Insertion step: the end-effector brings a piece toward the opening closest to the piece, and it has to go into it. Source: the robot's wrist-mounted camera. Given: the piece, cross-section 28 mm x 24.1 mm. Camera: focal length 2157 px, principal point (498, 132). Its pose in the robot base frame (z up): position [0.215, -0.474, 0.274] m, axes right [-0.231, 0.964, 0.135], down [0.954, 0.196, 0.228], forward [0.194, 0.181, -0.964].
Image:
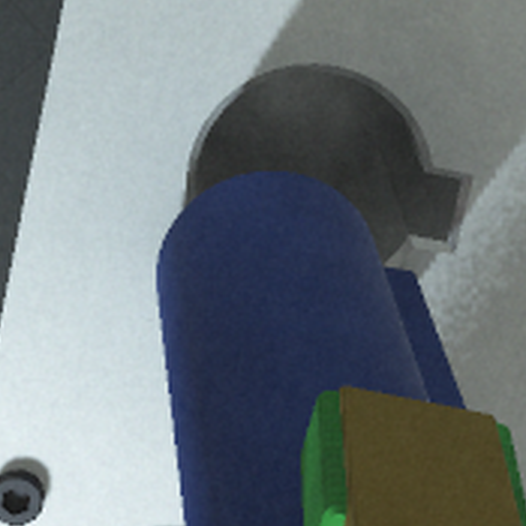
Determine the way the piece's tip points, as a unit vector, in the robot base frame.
[-0.13, -0.10, -0.99]
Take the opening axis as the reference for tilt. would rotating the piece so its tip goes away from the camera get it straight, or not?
yes
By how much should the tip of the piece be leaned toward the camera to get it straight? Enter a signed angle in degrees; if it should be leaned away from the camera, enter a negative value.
-9°
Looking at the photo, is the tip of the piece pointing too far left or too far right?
It's pointing too far left.
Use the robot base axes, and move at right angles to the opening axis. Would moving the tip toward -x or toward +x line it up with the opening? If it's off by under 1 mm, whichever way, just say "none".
-x
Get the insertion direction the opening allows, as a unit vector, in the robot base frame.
[0.00, 0.00, -1.00]
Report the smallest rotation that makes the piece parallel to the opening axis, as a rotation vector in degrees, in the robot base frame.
[5, -7, 0]
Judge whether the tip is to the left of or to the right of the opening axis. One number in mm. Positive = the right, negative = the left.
-6.1
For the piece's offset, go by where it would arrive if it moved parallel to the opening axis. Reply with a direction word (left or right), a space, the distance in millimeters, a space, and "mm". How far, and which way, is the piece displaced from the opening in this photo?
left 6.1 mm
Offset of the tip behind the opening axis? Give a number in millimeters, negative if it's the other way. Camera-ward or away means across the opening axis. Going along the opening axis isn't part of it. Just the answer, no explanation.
7.9
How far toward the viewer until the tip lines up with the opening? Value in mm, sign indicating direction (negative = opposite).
7.9
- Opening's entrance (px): (310, 185)
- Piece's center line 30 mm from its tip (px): (298, 405)
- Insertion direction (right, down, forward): [-0.13, -0.23, 0.96]
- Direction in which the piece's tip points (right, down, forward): [-0.20, -0.36, 0.91]
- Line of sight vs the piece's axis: 26°
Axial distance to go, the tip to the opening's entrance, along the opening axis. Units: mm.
Can't tell exactly from nearly end-on: roughly 0 to 25 mm. A side view would settle it.
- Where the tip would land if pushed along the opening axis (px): (266, 261)
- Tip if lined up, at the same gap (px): (312, 195)
